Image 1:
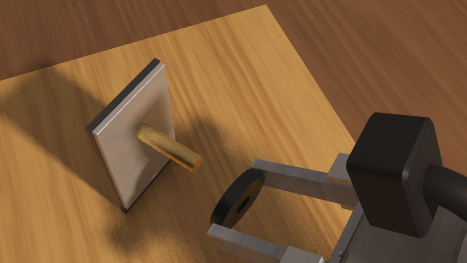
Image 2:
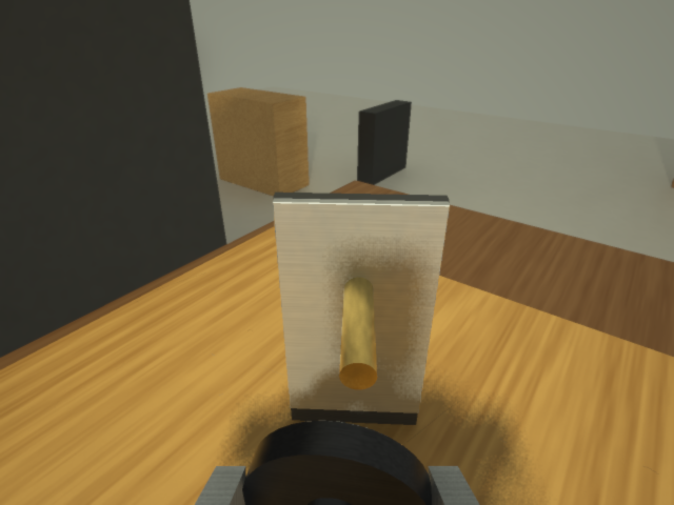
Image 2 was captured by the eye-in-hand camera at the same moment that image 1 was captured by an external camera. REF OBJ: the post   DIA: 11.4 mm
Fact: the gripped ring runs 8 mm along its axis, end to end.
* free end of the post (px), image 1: [197, 164]
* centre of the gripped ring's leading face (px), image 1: [232, 196]
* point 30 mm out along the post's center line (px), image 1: [237, 189]
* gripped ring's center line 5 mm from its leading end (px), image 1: [238, 201]
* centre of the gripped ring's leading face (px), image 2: [339, 478]
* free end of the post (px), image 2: [358, 376]
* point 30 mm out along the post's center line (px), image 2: [357, 473]
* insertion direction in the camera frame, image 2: [0.05, -0.50, 0.86]
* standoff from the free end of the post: 29 mm
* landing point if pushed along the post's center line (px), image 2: [343, 384]
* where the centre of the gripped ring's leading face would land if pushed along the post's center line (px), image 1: [193, 172]

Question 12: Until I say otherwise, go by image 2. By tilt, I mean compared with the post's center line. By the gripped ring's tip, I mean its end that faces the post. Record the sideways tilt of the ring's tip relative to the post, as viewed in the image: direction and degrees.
Right, 6°

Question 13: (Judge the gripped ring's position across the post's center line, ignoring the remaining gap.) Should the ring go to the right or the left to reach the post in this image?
The right

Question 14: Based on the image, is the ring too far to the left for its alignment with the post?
Yes

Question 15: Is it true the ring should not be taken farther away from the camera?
Yes

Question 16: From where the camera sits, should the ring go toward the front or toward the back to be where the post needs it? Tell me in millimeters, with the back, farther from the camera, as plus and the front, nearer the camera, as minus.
-4 mm
